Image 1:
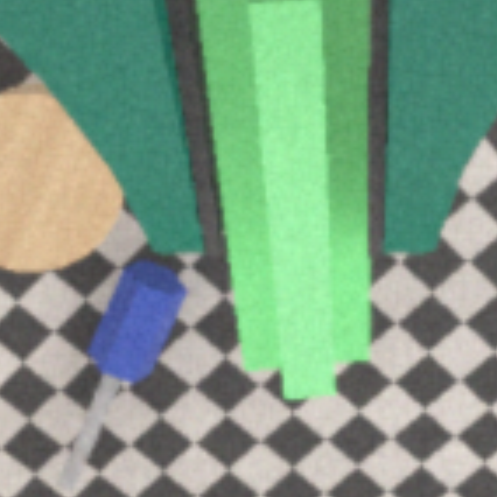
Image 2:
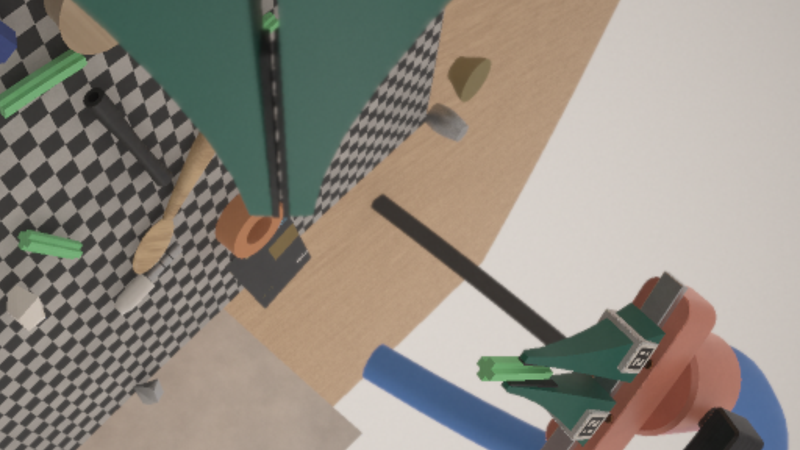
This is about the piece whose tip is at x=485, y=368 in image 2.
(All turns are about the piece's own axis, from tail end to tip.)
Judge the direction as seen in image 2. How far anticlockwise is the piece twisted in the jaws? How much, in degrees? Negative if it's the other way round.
-6

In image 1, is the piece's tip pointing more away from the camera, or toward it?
Away

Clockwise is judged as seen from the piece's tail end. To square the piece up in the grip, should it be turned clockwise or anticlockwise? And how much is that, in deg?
6° clockwise

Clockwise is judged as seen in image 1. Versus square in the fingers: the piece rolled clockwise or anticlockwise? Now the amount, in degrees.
6° anticlockwise
